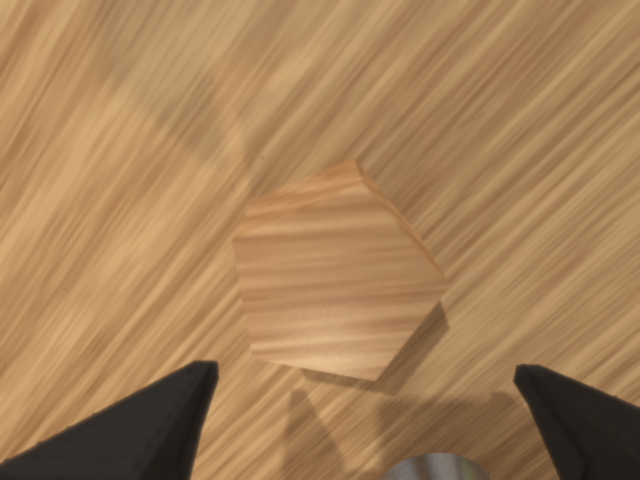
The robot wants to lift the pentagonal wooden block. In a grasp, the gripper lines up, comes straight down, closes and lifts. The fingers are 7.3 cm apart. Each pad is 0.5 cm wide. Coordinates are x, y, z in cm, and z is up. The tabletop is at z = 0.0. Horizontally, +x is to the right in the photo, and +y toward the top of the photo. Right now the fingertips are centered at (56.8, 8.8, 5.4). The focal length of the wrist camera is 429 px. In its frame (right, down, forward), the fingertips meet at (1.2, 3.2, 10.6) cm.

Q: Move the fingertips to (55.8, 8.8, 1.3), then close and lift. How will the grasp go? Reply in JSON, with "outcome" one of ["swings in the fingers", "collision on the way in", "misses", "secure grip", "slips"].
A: {"outcome": "secure grip"}
